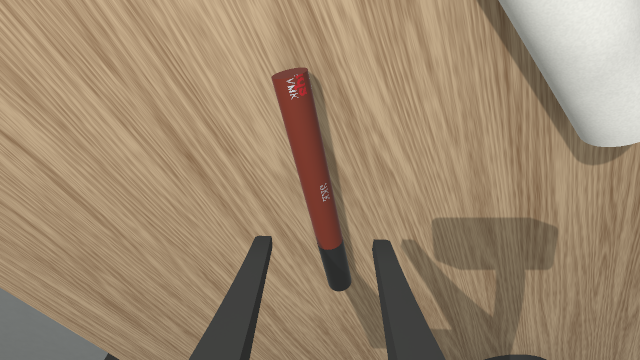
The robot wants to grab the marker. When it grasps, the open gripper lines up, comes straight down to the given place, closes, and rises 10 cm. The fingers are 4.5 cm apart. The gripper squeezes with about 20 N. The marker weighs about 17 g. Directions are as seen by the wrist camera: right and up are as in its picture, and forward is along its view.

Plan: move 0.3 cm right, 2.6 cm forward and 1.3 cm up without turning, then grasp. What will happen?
It slips out of the fingers as they lift.
